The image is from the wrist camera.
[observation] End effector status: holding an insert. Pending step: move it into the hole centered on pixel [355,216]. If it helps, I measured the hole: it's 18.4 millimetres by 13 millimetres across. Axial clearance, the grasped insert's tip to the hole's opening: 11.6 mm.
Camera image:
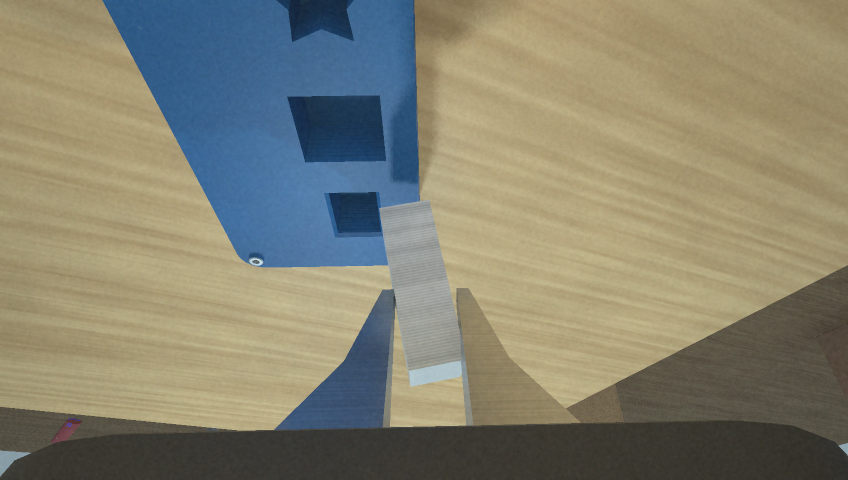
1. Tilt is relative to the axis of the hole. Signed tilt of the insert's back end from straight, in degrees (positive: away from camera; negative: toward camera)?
+9°
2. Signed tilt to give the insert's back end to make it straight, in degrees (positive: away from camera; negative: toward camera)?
-9°
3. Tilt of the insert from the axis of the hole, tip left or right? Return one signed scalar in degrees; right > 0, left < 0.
-11
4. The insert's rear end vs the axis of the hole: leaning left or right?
right
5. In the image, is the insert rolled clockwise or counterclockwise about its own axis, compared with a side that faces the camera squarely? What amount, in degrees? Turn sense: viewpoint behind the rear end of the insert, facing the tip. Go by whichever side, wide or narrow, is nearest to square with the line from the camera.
clockwise, 4 degrees
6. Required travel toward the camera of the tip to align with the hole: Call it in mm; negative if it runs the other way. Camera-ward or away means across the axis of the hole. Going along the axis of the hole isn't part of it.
-13.4
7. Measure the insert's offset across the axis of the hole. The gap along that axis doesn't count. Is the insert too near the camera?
Yes
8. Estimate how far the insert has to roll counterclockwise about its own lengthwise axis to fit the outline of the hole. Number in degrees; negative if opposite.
0
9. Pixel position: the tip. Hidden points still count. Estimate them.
(405, 221)
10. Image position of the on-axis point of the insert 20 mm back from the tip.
(420, 293)
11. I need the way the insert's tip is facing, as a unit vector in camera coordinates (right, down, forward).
[-0.20, -0.88, 0.42]
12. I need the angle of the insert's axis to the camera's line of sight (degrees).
62 degrees
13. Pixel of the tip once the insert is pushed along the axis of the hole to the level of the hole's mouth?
(405, 187)
